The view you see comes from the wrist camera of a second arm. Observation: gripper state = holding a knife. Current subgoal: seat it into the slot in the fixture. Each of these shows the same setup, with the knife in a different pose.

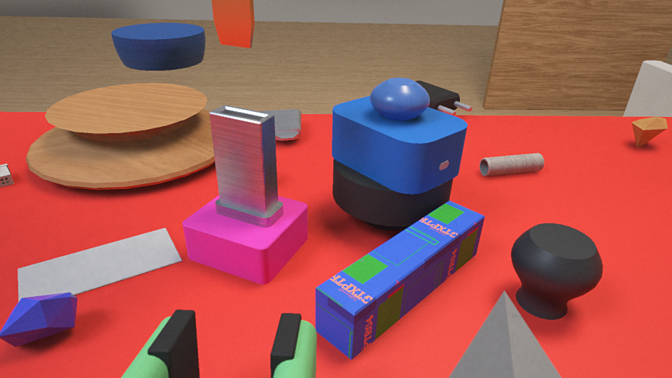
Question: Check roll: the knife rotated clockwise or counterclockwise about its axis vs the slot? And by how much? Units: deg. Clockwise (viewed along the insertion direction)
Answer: 0.0°

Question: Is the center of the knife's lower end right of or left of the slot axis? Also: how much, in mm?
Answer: 0.0 mm

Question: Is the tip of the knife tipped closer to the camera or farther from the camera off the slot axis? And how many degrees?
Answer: 0.0°

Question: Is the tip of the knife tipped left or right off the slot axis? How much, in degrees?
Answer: 0.0°

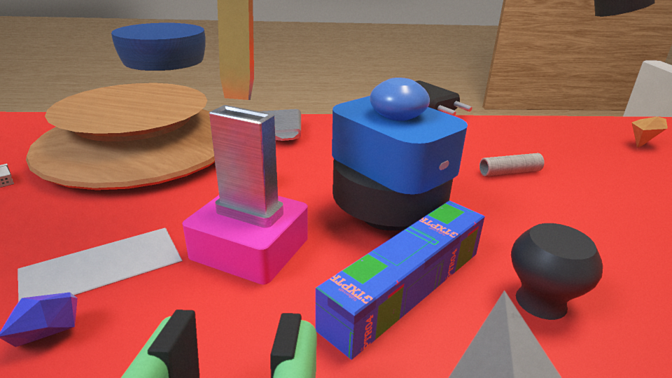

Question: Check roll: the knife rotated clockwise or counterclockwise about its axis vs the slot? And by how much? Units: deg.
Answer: 9.6° clockwise

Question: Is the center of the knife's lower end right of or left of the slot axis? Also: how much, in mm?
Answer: 1.2 mm left

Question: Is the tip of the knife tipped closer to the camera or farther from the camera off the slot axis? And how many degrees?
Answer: 14.9° closer

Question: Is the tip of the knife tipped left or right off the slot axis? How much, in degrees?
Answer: 3.5° left

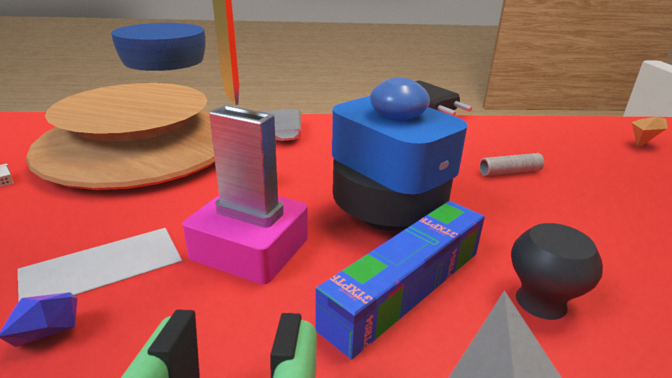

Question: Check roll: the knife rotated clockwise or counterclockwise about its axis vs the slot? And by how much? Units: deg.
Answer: 36.9° clockwise

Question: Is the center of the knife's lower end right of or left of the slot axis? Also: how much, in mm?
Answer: 3.2 mm left

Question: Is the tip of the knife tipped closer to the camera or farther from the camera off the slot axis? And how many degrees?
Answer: 3.1° farther

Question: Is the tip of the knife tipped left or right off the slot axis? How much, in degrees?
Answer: 0.4° right
